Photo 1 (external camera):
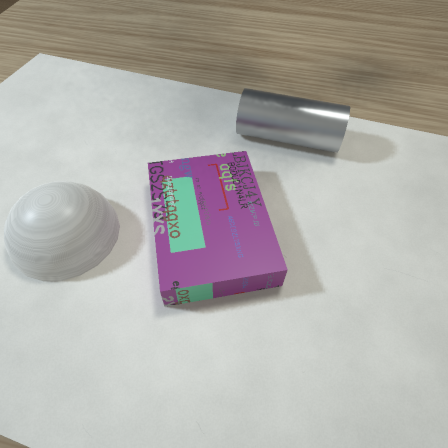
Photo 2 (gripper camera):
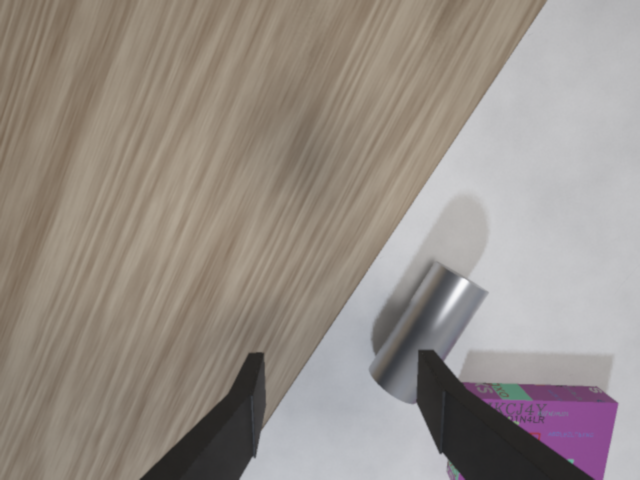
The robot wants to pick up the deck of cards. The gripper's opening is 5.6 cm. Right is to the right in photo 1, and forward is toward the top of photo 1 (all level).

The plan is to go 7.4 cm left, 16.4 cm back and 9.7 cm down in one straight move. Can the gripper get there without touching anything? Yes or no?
No
